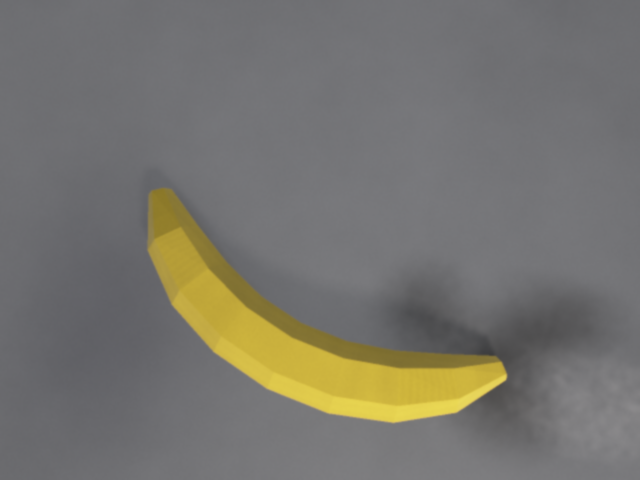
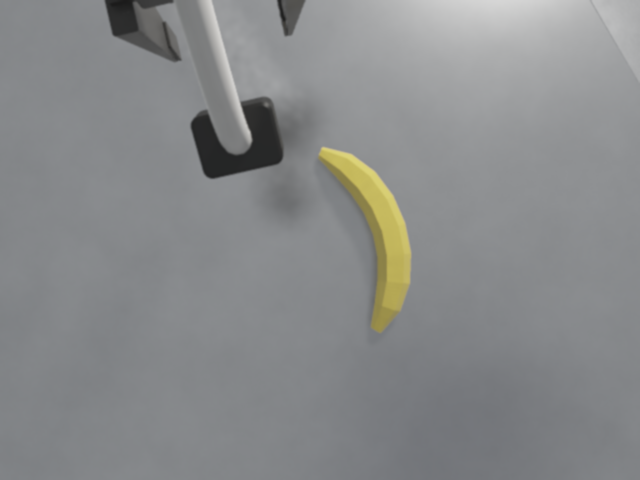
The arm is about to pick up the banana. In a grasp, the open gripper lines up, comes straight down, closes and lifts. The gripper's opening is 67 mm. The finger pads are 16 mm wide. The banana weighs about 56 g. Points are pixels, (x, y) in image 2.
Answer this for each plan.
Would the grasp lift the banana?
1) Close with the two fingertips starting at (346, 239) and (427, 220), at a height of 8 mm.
Yes
